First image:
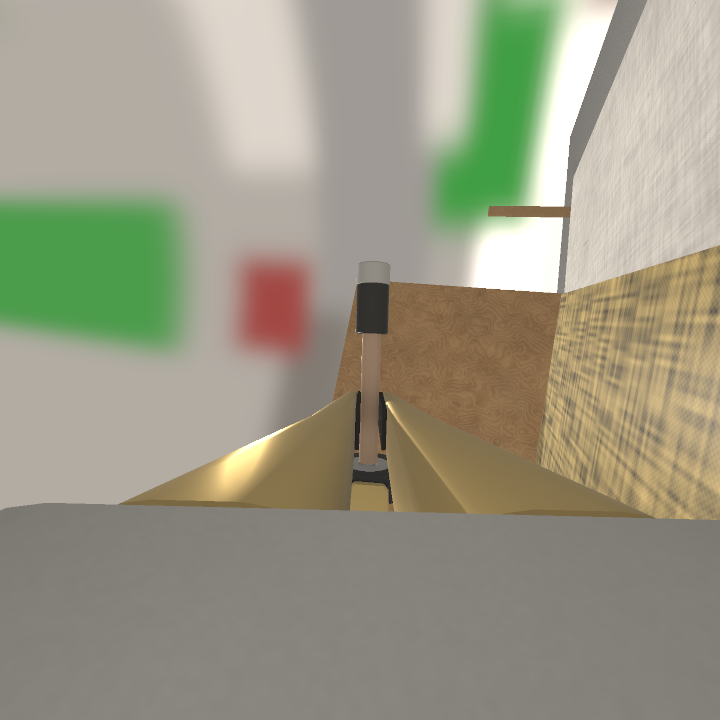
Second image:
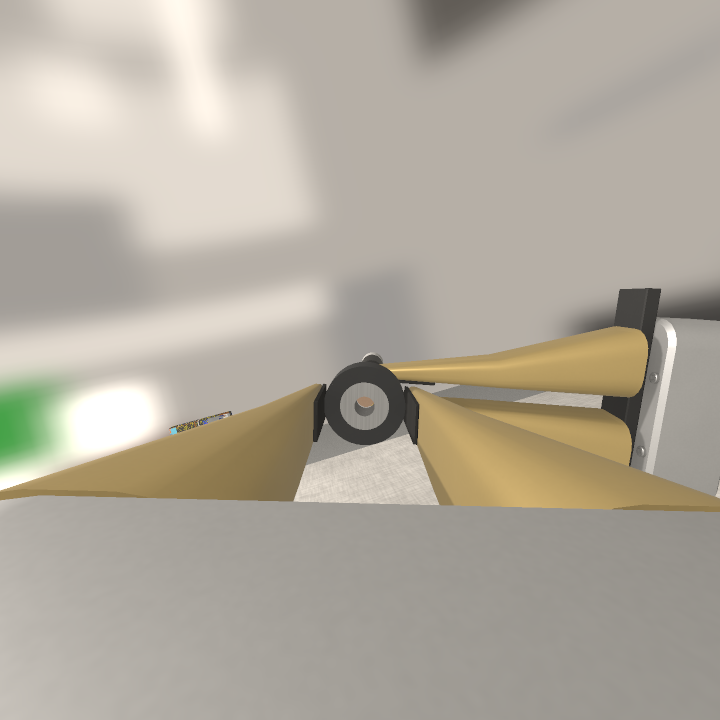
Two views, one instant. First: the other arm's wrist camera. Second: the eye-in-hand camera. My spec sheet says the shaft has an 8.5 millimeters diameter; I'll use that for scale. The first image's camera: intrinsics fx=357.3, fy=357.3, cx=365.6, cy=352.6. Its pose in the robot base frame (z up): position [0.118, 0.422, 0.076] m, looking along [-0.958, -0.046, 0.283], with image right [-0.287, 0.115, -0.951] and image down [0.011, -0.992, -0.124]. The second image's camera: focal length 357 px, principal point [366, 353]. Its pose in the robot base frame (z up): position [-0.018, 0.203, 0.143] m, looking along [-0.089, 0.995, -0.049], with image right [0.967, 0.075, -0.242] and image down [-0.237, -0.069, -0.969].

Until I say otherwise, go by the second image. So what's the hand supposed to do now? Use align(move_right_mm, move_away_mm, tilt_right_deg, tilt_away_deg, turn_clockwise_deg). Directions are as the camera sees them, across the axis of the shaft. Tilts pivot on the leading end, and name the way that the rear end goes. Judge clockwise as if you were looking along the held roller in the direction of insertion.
align(-0.1, 0.0, 0, 0, 0)
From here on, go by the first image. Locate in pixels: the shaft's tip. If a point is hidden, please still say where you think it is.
[368, 461]
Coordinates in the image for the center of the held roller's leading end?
[367, 463]
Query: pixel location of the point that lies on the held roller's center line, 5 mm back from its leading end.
[367, 474]
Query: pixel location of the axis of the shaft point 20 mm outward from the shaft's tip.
[366, 504]
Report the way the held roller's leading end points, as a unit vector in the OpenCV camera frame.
[0.03, -1.00, -0.02]
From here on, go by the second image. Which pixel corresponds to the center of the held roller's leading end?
[365, 398]
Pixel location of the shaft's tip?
[365, 398]
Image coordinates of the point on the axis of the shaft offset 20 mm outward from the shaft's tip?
[363, 411]
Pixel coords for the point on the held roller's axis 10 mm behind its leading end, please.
[364, 405]
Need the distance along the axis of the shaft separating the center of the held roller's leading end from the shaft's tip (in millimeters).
0.9 mm
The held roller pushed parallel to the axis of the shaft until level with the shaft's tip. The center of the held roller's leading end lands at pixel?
[366, 398]
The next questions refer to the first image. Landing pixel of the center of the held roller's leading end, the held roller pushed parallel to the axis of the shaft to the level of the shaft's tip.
[368, 461]
